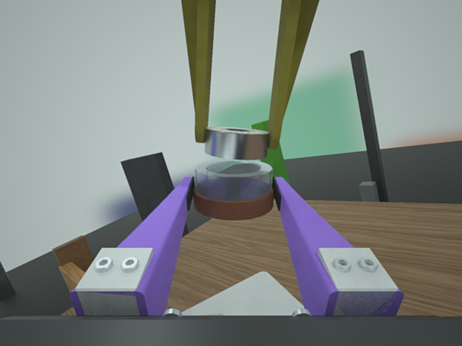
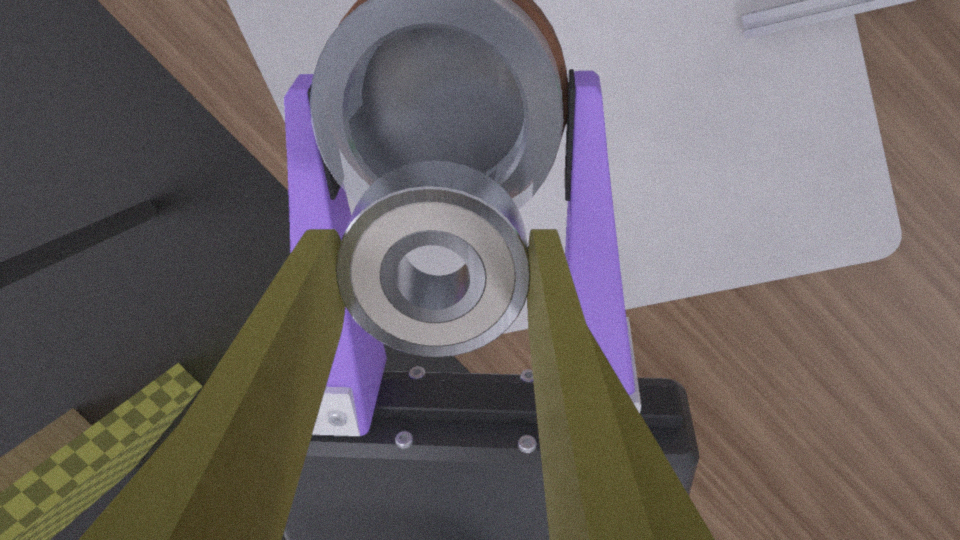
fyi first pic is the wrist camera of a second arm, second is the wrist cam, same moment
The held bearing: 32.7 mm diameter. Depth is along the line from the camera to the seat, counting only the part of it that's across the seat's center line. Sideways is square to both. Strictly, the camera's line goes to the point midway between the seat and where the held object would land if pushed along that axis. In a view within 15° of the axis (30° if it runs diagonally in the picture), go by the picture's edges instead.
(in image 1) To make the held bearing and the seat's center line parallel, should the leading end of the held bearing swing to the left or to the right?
right
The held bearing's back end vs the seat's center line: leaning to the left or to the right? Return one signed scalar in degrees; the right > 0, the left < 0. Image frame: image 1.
4
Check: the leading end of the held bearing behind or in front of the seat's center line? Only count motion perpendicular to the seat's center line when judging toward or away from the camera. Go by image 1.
in front
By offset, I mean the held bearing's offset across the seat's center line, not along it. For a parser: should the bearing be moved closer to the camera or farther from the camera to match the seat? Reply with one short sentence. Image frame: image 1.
It should be moved farther from the camera.
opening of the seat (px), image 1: [233, 166]
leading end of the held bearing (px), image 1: [235, 153]
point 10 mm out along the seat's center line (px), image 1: [233, 150]
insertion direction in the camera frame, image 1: [0.00, 0.97, 0.25]
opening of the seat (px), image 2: [434, 121]
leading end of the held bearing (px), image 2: [437, 245]
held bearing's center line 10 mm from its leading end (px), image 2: [433, 272]
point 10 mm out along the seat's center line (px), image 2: [426, 138]
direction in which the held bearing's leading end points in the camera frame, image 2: [0.01, -0.48, 0.88]
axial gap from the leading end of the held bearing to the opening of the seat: 12.0 mm
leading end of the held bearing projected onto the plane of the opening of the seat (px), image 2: [445, 218]
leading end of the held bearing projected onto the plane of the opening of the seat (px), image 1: [235, 175]
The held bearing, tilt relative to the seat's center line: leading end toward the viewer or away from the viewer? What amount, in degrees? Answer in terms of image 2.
away, 2 deg
